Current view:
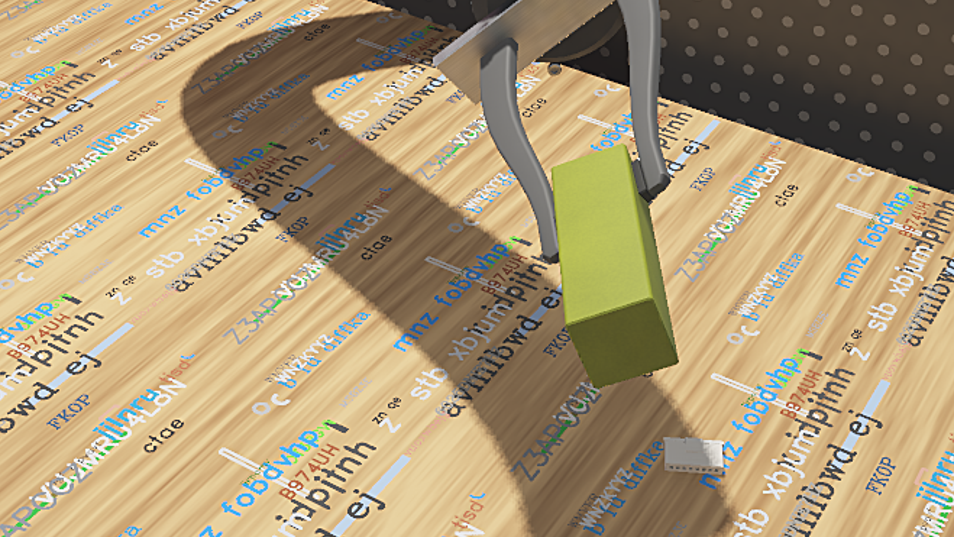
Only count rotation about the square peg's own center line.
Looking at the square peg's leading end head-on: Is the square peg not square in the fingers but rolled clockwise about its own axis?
Yes
